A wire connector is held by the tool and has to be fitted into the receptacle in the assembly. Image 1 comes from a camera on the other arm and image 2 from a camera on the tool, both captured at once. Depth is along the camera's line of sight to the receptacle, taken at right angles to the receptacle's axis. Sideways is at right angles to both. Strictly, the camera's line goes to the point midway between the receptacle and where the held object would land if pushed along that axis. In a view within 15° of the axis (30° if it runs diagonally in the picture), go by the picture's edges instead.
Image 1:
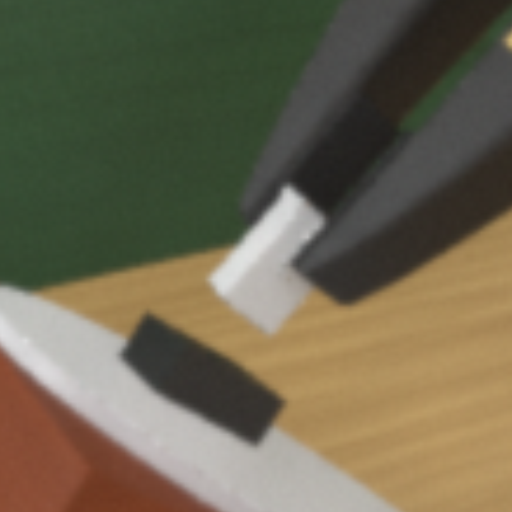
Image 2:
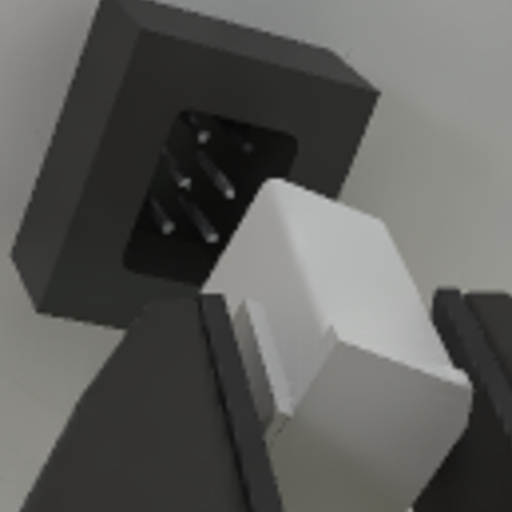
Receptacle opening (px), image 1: (215, 355)
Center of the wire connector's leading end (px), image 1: (239, 308)
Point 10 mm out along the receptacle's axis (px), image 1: (242, 312)
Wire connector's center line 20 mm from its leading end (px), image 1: (305, 233)
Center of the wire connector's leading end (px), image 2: (285, 272)
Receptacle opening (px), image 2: (210, 203)
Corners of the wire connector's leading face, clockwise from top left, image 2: (267, 172), (389, 222), (301, 366), (181, 322)
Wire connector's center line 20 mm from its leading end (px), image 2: (338, 421)
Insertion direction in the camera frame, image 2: [-0.18, -0.34, 0.92]
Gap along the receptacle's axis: 10 mm
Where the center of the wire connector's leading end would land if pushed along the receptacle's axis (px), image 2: (241, 217)
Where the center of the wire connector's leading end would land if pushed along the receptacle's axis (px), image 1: (212, 351)
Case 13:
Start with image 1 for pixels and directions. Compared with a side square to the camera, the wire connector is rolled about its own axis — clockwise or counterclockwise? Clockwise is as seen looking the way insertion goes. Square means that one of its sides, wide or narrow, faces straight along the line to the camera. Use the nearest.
Counterclockwise
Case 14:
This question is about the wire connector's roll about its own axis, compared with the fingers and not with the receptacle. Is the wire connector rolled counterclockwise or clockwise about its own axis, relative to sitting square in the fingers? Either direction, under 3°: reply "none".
Clockwise
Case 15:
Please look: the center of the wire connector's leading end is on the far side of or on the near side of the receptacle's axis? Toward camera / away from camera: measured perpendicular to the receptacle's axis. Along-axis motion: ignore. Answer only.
Far side
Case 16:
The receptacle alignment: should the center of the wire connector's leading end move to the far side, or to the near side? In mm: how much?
Near side, 3 mm
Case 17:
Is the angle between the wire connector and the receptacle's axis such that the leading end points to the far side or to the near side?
Far side
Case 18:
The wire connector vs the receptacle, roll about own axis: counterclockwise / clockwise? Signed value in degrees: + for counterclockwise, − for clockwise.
-6
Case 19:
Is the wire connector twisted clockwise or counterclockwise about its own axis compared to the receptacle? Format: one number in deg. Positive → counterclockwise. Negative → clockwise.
-6
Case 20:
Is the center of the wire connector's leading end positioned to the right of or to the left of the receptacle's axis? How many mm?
Left, 1 mm
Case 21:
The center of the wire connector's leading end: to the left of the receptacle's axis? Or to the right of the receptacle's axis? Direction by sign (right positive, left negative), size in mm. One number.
-1
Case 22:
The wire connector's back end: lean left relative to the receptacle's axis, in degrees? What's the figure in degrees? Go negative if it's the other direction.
-9
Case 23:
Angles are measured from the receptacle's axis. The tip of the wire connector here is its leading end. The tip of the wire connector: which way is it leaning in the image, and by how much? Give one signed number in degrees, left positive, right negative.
9°
